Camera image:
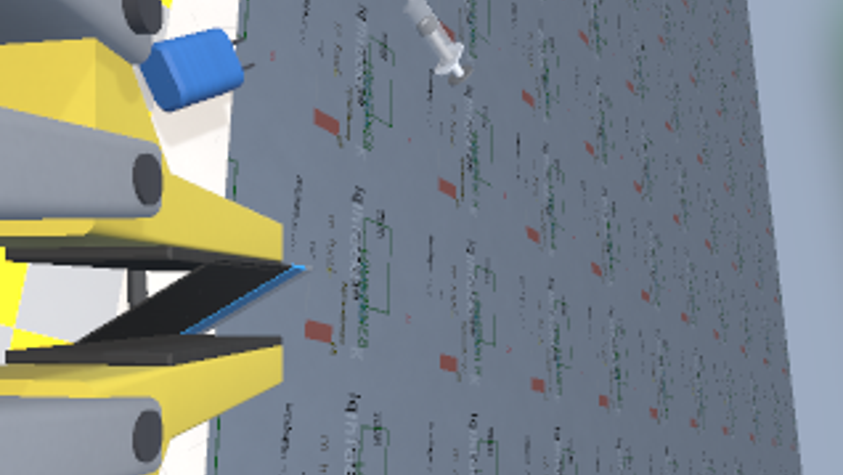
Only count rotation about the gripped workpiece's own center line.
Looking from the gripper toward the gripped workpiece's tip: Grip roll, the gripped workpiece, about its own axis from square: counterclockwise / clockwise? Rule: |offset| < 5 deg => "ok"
counterclockwise

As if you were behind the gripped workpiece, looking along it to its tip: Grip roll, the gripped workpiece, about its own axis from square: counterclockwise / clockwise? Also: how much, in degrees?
counterclockwise, 29 deg
